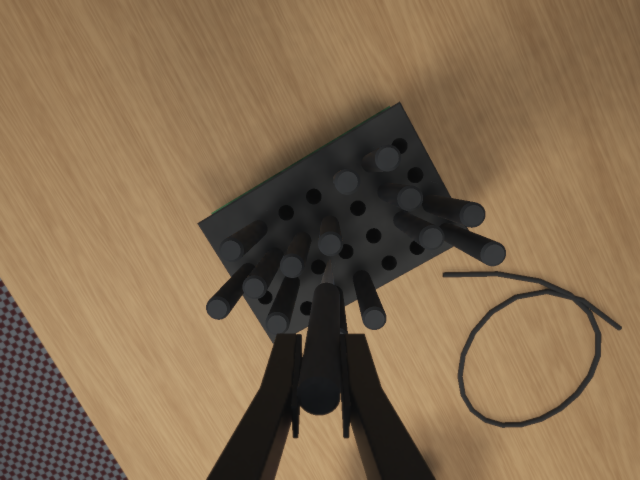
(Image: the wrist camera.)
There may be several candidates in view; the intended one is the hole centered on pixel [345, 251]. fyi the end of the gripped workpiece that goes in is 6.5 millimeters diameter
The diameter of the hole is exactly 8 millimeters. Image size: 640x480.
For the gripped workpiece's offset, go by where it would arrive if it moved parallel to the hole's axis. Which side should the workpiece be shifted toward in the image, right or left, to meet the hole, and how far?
Right, 8.6 mm
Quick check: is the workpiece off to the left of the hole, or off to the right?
It's off to the left.
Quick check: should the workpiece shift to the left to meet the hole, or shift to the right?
It should shift to the right.
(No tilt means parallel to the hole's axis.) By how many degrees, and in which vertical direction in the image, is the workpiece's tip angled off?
4° up
